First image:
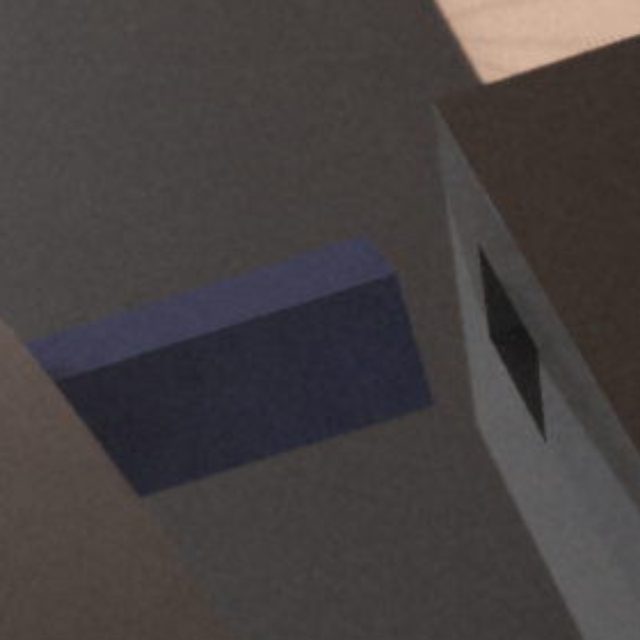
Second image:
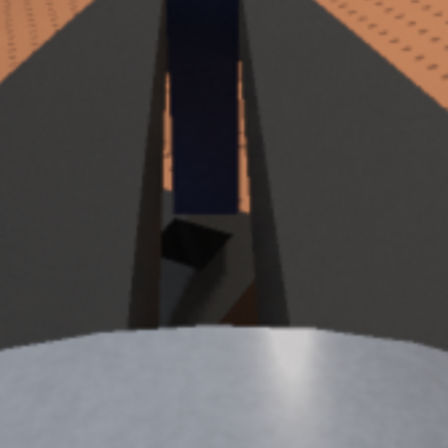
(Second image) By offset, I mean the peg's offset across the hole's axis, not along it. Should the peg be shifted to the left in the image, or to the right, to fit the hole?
It should be shifted to the left.

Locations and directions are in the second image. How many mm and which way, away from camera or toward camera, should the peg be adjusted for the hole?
4 mm toward the camera.

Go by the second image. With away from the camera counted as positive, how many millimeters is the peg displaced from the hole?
4 mm

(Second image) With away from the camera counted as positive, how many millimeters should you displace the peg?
-4 mm

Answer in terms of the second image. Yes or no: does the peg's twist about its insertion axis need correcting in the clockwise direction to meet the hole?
Yes

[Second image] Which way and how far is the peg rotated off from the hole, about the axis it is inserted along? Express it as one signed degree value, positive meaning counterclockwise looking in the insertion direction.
+29°
